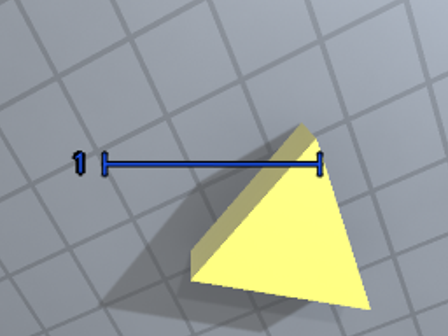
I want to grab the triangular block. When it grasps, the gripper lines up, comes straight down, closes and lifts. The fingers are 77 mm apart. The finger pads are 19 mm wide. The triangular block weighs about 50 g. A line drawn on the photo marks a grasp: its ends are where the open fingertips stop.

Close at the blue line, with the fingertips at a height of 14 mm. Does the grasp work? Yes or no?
No
